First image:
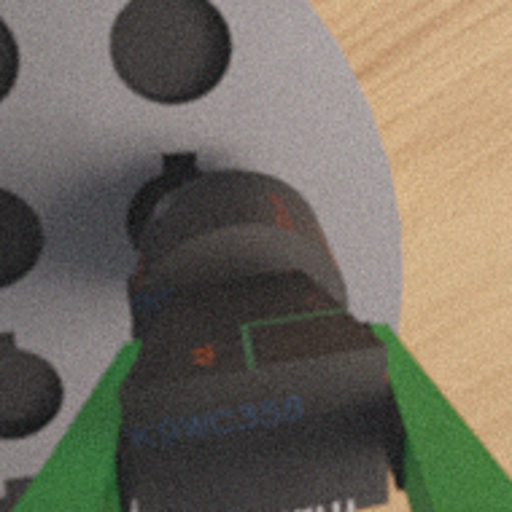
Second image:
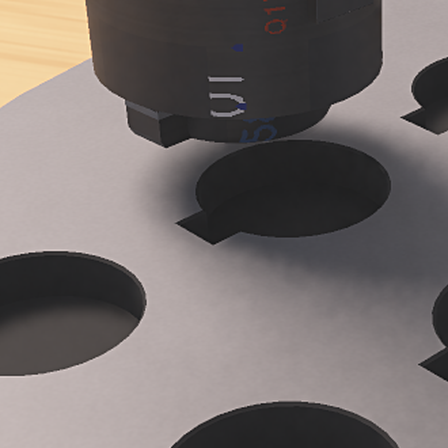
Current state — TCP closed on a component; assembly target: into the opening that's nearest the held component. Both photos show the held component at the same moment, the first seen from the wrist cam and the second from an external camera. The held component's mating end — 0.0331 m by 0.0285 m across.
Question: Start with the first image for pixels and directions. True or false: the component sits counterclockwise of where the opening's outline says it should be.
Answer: True.

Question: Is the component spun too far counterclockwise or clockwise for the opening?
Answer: Counterclockwise

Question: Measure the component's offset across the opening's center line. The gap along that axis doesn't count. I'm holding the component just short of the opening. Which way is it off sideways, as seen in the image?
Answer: Right.

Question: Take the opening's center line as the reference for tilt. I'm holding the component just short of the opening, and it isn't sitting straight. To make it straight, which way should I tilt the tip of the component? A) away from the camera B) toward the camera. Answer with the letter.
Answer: A

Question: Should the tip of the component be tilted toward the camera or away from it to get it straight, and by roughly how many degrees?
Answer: Away from the camera, 3°

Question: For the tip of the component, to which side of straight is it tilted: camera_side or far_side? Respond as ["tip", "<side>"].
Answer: ["tip", "camera_side"]
